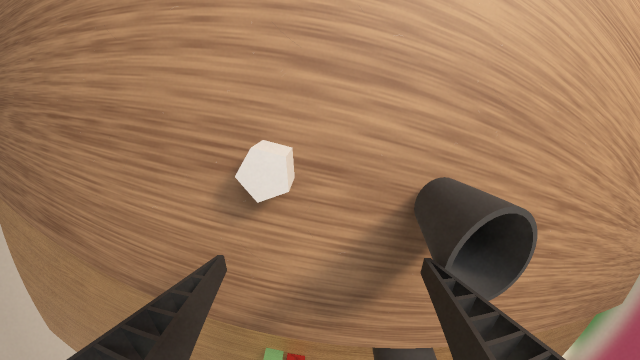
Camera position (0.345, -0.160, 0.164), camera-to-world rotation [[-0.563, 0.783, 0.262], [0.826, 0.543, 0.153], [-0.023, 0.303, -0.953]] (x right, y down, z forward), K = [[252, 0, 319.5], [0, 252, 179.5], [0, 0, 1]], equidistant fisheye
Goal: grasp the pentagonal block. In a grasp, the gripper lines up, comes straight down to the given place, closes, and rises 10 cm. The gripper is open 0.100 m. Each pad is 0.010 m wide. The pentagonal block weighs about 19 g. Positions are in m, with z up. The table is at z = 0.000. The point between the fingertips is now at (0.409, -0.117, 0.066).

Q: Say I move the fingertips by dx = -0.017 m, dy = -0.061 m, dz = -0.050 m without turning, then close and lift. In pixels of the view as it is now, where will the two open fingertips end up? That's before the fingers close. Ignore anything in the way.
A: (187, 151) and (340, 150)

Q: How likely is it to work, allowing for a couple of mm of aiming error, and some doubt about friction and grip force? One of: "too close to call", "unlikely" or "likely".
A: likely

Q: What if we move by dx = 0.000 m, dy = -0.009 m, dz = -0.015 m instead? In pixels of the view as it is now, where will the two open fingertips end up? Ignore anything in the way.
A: (221, 239) and (403, 243)

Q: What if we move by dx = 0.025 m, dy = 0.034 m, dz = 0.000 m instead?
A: (262, 317) and (429, 314)
